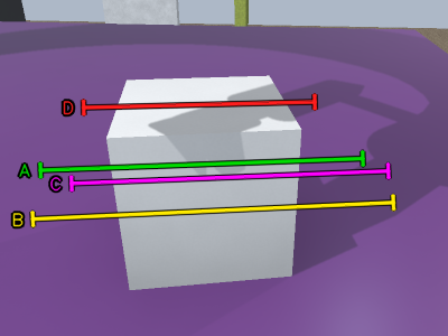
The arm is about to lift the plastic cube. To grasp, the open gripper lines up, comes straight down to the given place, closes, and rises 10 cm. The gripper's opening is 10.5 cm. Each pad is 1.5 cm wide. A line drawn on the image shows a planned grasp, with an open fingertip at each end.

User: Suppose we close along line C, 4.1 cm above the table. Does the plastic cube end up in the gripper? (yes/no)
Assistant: yes
